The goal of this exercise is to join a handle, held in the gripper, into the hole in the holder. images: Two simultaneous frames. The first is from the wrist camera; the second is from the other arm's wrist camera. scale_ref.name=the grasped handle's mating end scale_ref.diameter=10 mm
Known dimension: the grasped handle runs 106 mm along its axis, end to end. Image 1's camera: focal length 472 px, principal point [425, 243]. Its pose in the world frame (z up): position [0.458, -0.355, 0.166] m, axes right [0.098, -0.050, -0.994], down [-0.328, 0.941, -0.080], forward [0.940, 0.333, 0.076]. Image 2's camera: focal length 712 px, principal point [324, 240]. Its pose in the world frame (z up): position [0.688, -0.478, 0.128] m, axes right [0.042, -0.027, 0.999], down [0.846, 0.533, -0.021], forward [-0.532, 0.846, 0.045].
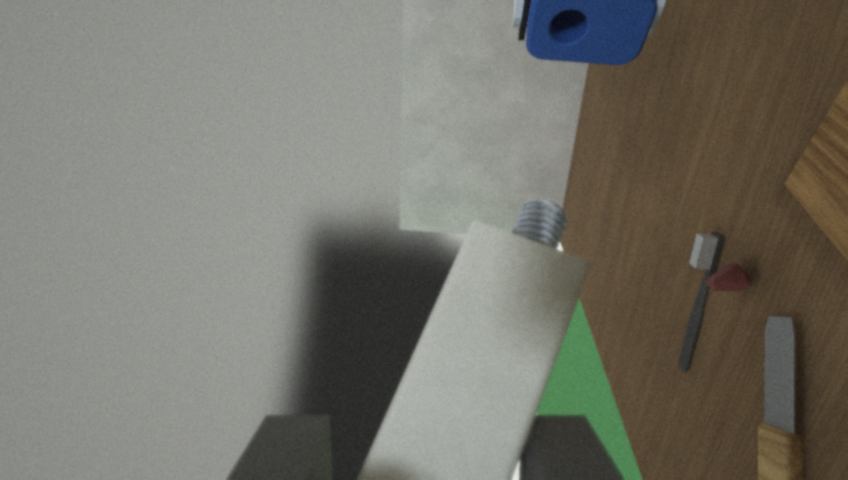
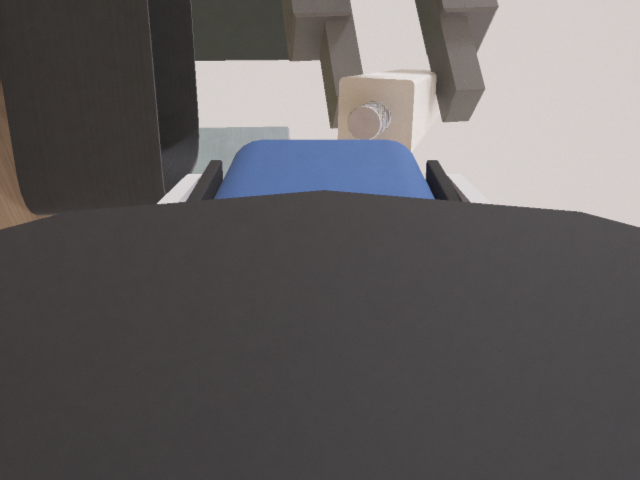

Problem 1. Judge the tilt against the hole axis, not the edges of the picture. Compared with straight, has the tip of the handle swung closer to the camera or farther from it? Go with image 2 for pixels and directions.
closer
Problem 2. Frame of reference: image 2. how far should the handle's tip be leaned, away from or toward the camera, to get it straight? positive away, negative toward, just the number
+7°
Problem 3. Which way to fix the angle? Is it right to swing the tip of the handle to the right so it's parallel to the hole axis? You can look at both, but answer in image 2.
Yes
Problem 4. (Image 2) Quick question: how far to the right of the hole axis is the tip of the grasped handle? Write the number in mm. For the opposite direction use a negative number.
5
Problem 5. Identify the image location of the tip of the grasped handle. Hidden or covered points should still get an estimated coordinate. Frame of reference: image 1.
[545, 212]
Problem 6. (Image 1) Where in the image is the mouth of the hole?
[568, 28]
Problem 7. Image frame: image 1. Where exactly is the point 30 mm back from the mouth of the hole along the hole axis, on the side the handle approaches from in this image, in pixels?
[569, 95]
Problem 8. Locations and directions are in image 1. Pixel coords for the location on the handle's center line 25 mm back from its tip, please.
[503, 314]
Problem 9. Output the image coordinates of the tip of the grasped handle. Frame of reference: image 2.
[364, 123]
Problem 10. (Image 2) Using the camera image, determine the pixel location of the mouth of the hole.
[354, 198]
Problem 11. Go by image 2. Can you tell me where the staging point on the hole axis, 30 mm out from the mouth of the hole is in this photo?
[349, 158]
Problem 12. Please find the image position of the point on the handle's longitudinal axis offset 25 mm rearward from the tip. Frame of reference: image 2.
[382, 113]
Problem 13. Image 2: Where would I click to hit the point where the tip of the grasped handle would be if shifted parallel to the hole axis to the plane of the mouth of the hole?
[383, 196]
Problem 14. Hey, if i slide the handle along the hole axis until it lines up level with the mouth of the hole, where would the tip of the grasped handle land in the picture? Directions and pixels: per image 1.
[550, 25]
